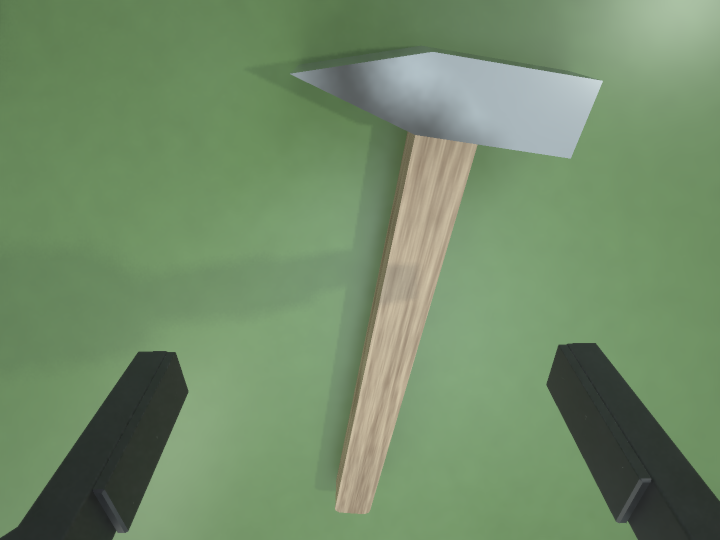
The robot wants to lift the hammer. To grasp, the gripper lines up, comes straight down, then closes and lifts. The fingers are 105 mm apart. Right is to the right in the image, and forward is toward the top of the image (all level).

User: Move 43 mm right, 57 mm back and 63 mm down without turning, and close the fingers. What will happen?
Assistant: It swings in the fingers, since they grip too far from its center of mass.
